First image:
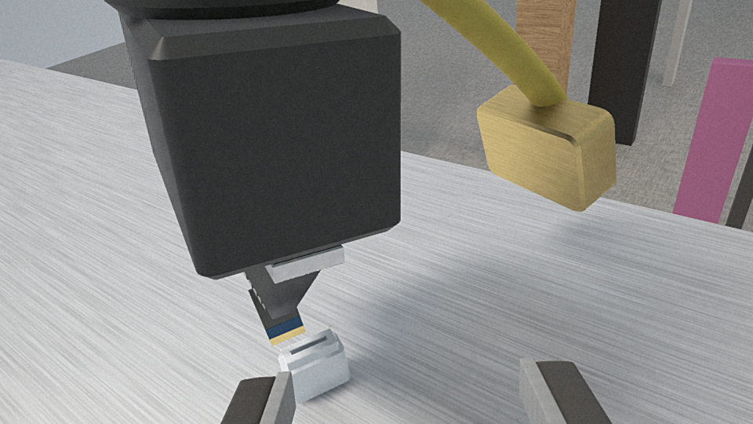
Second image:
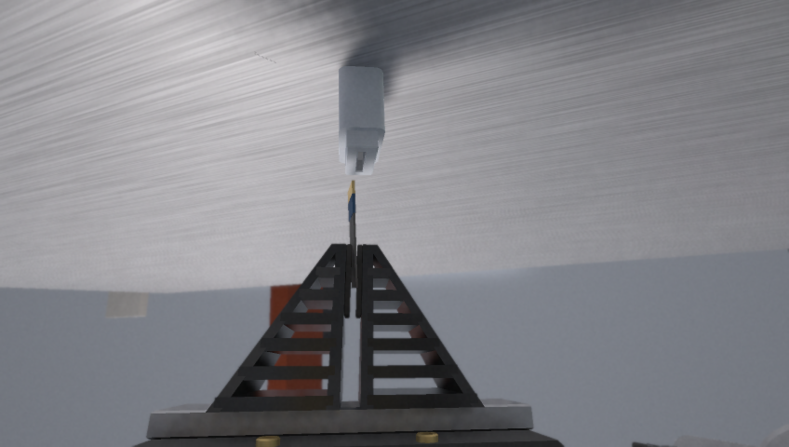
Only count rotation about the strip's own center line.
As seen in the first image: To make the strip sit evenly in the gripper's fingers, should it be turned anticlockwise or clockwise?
anticlockwise
